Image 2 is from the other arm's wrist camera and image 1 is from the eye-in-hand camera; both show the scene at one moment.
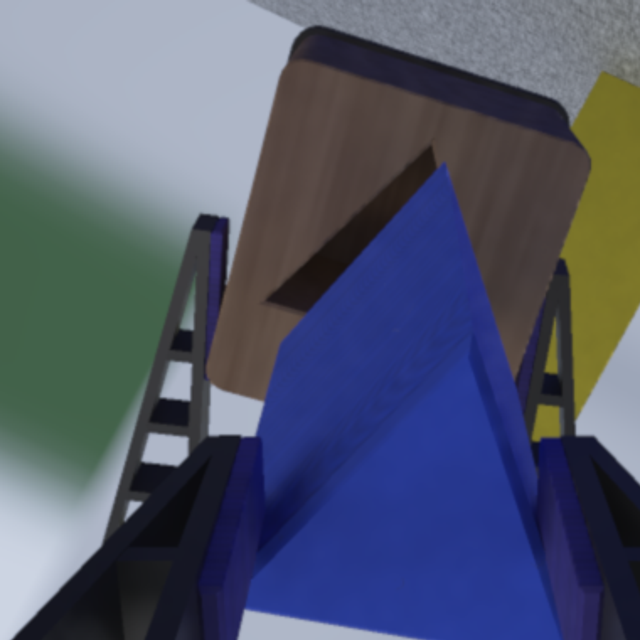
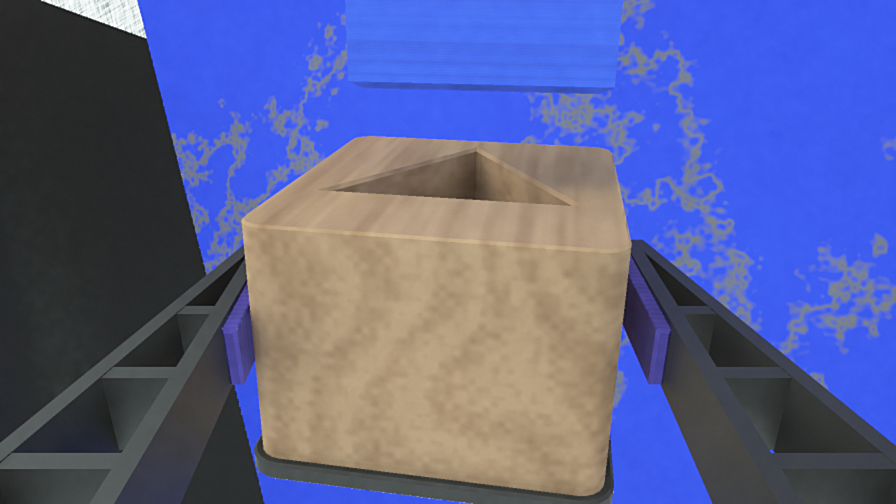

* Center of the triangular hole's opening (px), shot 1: [392, 272]
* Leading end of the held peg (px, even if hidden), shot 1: [413, 298]
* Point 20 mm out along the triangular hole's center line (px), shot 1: [391, 308]
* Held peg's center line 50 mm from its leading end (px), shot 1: [417, 420]
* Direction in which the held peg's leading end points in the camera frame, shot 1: [-0.01, -0.40, 0.92]
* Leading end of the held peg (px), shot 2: [482, 82]
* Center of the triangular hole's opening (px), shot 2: [458, 177]
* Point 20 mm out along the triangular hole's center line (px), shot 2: [461, 60]
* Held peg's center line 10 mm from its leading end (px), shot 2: [483, 19]
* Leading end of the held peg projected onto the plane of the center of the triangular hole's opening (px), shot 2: [479, 176]
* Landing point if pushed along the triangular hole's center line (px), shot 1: [413, 270]
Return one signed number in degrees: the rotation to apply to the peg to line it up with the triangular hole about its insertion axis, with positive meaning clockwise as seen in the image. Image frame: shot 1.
5
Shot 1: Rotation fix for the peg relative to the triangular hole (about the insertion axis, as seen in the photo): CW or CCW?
CW
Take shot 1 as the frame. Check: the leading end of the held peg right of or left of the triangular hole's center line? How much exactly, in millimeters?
Right, 4 mm
